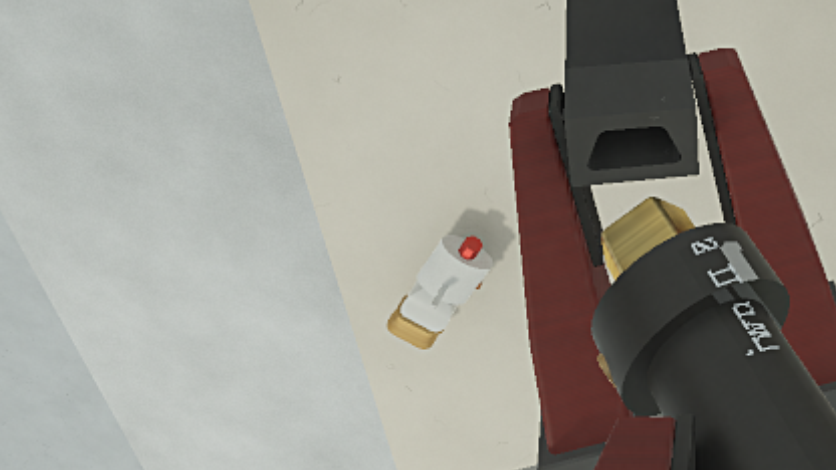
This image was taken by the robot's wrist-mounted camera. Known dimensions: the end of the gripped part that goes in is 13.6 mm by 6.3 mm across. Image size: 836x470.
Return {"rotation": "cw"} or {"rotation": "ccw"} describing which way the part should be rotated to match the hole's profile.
{"rotation": "cw"}
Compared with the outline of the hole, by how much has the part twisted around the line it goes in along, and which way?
Anticlockwise, 27°.
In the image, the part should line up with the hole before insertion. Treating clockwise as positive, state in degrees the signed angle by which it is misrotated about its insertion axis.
-27°
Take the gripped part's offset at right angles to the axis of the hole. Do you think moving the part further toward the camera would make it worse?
No
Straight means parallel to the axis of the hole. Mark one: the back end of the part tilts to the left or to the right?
right
